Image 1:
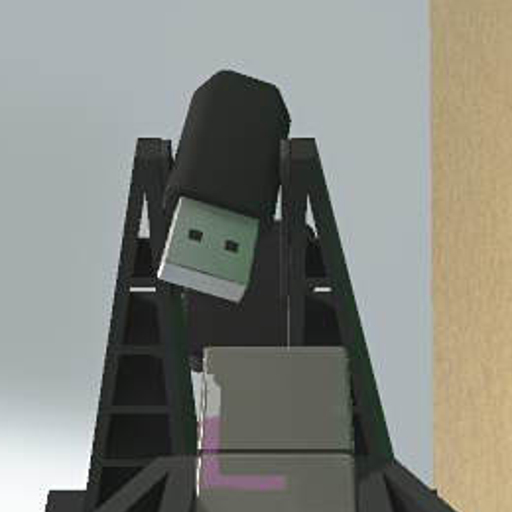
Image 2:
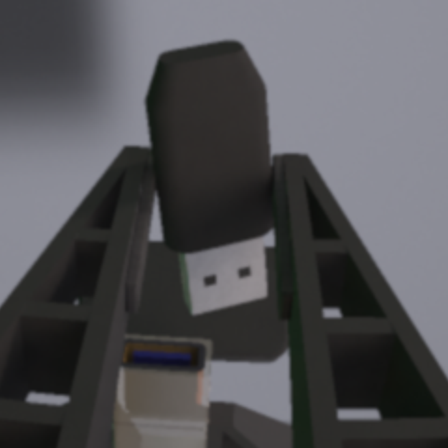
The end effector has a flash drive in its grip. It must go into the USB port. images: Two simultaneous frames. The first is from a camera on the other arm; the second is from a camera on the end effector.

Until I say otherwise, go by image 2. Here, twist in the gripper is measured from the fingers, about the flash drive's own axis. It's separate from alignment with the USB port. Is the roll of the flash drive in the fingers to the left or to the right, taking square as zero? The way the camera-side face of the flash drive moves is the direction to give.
Right
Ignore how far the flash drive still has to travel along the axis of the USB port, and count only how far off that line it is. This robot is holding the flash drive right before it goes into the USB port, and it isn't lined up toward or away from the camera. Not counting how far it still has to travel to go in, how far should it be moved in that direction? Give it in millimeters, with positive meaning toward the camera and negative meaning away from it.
-4.9 mm
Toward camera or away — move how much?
4.9 mm away from the camera.
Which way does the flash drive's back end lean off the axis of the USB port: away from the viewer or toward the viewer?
Away
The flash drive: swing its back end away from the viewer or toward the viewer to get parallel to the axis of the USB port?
Toward
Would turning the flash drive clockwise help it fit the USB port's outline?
Yes.
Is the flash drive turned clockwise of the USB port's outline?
No.
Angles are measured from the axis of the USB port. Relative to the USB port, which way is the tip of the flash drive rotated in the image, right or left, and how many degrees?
Right, 7.2 degrees
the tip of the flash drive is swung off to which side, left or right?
right
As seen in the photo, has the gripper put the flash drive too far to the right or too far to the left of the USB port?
It has put it too far to the right.
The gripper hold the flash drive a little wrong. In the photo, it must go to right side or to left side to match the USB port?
Left side
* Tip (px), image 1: (202, 282)
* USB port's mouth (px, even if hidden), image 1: (275, 370)
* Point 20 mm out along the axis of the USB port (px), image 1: (275, 246)
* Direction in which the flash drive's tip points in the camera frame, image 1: [-0.13, 0.69, -0.71]
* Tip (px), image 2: (225, 298)
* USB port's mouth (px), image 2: (161, 355)
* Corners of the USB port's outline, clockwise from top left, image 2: (126, 342), (199, 347), (198, 367), (122, 362)
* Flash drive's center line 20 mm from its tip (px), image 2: (214, 186)
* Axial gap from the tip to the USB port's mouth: 17.5 mm
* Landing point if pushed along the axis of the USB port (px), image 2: (220, 377)
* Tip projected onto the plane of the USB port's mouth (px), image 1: (193, 393)
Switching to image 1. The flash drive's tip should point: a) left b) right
b
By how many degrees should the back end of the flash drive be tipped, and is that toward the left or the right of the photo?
7.1°, toward the left.
